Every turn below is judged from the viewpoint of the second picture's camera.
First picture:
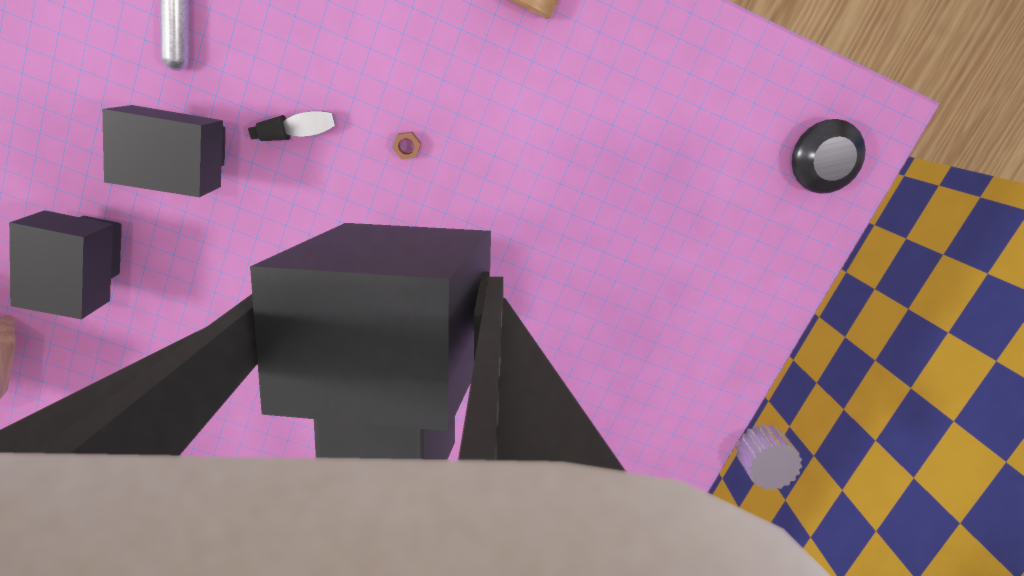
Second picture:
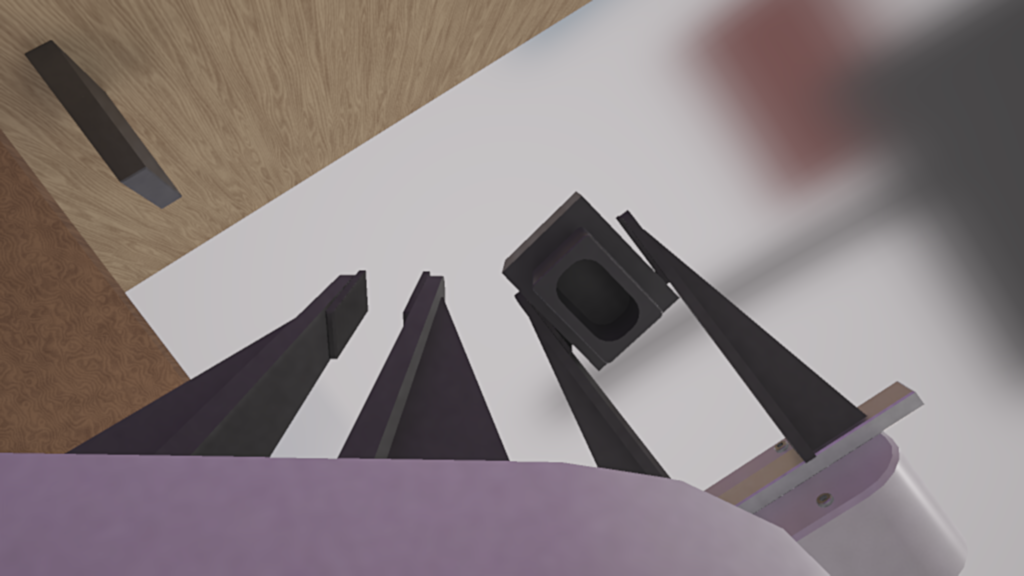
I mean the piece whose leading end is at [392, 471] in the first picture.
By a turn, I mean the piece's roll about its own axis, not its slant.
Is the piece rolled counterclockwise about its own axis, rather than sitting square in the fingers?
yes
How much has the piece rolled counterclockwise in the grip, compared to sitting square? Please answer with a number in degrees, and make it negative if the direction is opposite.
6.7
